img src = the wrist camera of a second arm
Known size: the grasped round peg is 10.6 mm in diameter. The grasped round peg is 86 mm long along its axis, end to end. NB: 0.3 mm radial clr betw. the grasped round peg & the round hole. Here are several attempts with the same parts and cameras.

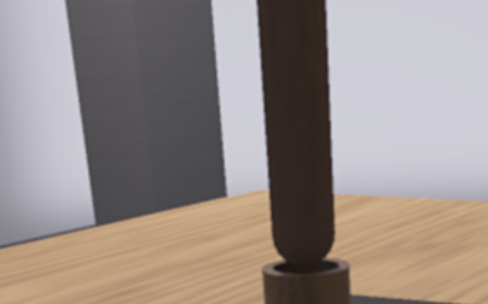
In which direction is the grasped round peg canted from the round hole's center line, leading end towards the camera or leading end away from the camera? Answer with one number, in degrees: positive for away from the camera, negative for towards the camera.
0
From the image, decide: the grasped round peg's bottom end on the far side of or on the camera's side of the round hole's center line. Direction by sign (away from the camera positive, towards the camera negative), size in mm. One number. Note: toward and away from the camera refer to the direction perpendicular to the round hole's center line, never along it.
+0.2
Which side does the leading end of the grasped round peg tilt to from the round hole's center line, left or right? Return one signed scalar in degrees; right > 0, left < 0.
0
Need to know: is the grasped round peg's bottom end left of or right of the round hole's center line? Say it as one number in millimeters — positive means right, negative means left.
-0.1
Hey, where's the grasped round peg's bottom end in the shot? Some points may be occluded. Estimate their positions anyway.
[305, 265]
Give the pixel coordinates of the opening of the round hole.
[305, 266]
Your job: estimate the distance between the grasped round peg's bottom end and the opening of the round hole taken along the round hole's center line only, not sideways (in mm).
0.2

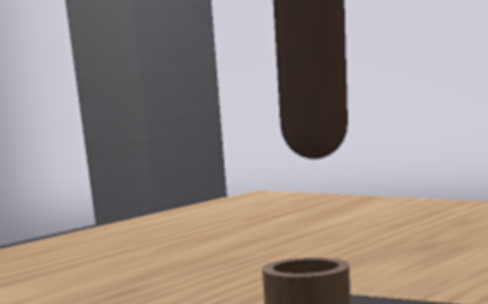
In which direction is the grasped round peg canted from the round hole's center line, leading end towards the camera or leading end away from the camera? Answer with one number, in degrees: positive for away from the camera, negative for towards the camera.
+1
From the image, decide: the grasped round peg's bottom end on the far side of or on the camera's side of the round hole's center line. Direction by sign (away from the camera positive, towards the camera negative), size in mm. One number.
-4.3
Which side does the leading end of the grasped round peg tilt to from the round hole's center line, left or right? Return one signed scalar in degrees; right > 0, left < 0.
0
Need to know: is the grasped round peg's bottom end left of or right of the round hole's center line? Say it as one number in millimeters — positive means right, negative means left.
+2.4
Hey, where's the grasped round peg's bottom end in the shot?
[315, 158]
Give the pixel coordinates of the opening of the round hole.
[305, 266]
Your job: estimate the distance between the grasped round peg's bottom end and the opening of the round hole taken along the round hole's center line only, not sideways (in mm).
17.8

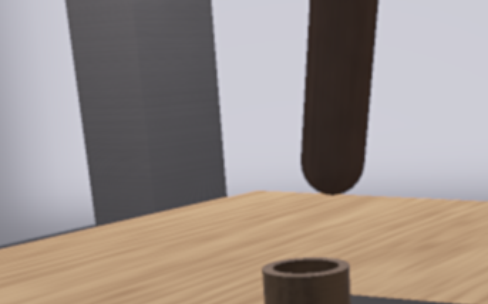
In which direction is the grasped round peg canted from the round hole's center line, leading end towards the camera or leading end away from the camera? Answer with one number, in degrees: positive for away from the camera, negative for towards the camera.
+2
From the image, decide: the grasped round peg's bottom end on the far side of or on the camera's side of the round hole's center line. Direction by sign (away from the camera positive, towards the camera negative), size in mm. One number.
+1.9
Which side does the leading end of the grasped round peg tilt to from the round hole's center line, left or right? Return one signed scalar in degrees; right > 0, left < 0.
-6
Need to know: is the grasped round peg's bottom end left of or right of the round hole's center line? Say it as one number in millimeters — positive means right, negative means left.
+4.6
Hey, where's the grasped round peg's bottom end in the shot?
[330, 194]
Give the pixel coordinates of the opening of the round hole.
[305, 266]
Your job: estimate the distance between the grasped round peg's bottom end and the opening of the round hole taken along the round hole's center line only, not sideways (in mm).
11.4

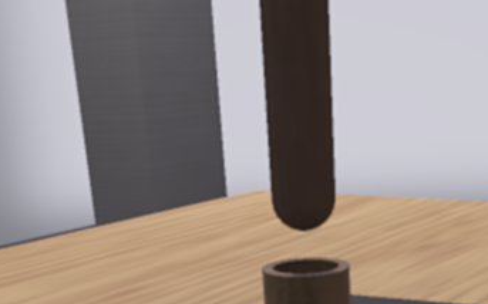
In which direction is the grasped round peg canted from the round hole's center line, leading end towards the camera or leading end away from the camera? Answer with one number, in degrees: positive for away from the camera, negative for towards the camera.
0
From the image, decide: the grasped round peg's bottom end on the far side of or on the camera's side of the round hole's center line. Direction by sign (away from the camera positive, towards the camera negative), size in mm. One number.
-0.1
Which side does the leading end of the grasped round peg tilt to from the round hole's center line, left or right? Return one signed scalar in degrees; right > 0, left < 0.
0
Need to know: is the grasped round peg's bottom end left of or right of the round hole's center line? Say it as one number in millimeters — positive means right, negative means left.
+0.2
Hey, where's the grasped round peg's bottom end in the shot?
[305, 230]
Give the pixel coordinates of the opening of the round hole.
[305, 266]
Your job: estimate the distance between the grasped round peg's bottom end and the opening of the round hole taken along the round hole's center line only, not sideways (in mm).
6.0

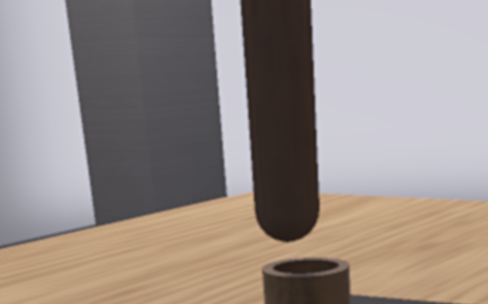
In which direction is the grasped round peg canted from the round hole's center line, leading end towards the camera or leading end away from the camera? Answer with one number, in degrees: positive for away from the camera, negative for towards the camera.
0
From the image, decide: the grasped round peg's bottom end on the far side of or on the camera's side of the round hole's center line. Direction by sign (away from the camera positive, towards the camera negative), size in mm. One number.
-3.0
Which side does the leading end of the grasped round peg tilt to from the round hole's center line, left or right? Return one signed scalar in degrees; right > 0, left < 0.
0
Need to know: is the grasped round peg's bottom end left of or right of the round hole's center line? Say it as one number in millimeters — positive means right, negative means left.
-2.6
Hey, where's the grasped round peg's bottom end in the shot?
[288, 241]
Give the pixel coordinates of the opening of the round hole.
[305, 266]
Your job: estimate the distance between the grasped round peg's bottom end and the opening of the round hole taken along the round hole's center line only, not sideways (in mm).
4.9
